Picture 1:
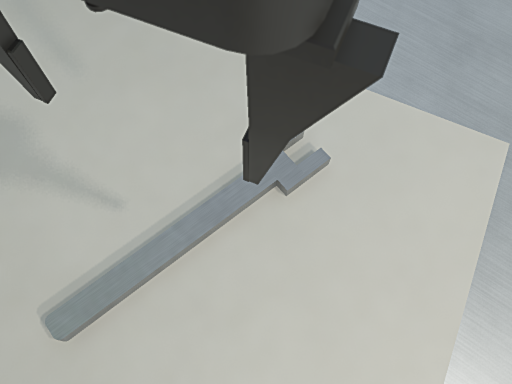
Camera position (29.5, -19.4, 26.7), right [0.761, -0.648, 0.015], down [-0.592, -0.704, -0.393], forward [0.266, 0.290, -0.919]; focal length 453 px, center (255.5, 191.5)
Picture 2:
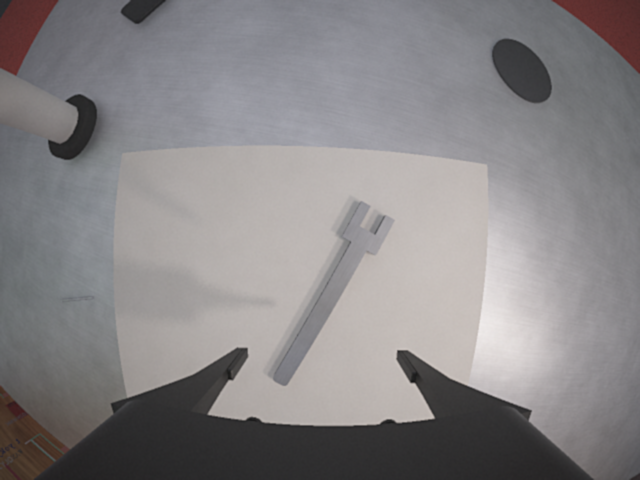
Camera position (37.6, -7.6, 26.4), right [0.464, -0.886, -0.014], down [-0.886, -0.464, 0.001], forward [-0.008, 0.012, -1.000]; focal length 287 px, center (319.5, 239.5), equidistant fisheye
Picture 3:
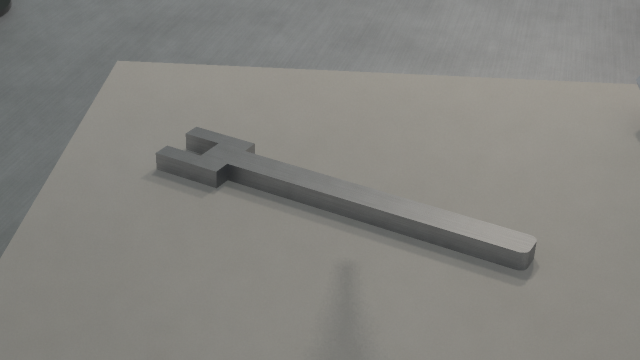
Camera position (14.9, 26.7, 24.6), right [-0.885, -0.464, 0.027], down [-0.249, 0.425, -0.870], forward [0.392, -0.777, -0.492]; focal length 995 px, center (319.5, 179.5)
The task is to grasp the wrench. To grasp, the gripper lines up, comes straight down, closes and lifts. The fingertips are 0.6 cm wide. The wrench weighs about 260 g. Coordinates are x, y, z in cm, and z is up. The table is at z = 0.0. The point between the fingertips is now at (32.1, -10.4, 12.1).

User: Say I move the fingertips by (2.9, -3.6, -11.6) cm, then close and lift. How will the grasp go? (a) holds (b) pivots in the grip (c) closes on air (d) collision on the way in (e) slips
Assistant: d
